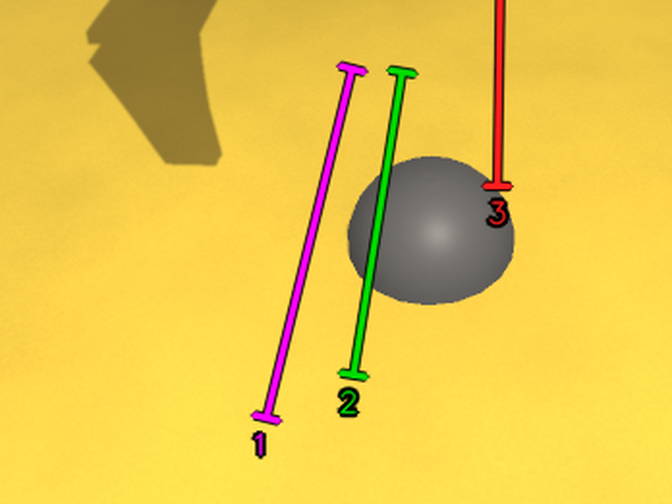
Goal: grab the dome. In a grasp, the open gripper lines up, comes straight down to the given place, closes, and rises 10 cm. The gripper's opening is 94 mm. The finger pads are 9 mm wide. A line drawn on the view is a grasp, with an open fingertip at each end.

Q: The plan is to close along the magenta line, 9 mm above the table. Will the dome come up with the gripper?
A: No
